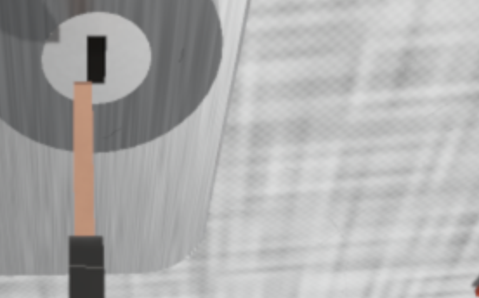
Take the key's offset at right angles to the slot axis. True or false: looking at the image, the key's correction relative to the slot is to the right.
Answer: True
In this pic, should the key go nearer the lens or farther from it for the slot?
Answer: Farther
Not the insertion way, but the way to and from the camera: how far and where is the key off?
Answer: 0.6 mm too close to the camera
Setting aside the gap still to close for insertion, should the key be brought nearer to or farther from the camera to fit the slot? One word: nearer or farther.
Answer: farther
